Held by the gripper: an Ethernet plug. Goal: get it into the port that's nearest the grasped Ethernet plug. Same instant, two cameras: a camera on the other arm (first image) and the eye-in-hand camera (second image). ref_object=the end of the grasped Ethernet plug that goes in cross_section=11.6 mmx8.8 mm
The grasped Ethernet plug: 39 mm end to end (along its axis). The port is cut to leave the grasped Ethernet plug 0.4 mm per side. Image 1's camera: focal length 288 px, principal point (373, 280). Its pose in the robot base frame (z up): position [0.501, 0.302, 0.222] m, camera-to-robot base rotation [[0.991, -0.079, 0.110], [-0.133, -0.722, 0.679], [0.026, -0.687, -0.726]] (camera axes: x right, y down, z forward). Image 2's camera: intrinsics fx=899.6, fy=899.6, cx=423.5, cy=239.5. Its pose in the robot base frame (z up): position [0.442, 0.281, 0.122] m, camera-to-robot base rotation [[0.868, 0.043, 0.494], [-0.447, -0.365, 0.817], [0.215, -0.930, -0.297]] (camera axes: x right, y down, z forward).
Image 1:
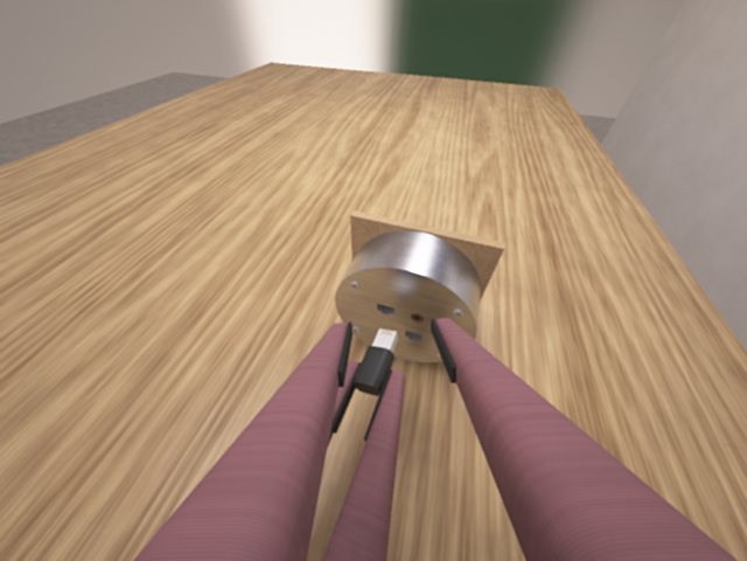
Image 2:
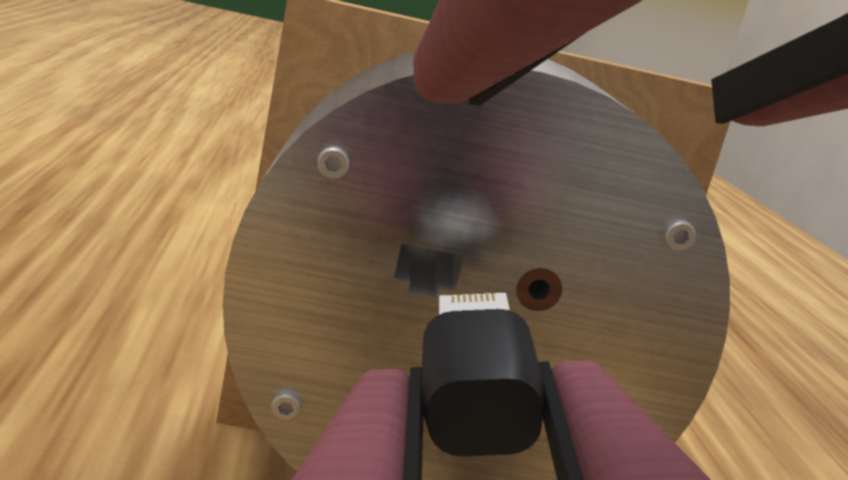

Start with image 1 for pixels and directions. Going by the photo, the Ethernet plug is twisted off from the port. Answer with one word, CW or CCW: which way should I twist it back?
CW
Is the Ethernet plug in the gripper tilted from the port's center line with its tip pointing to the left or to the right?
Right
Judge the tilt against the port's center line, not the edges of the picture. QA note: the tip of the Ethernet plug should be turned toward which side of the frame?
Left
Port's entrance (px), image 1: (385, 309)
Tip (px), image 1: (389, 333)
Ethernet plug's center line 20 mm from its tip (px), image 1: (378, 359)
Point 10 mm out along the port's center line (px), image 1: (381, 320)
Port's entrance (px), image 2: (428, 267)
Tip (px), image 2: (473, 311)
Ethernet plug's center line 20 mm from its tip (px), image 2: (478, 358)
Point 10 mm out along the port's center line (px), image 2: (429, 285)
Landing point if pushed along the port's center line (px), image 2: (466, 276)
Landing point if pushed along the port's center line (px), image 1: (396, 312)
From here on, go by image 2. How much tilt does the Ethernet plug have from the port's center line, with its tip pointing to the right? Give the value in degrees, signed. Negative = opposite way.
2
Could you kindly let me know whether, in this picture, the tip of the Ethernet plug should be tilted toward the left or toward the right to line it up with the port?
The tip should be tilted toward the left.
